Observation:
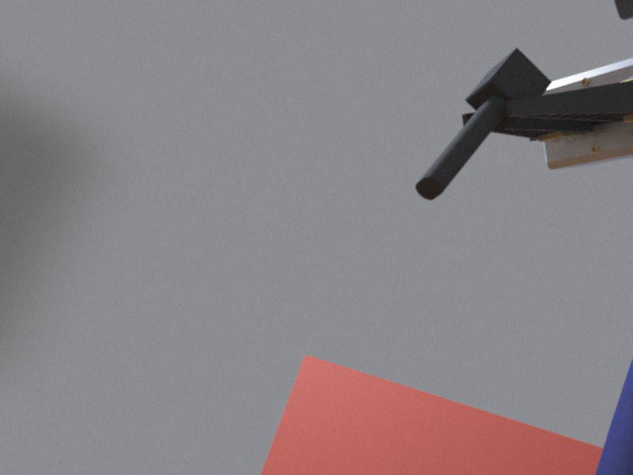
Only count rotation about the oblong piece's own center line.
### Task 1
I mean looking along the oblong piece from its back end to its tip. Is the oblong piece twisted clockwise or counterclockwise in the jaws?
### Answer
Clockwise
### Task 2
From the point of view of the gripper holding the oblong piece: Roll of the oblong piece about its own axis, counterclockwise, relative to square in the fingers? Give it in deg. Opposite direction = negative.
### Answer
-17
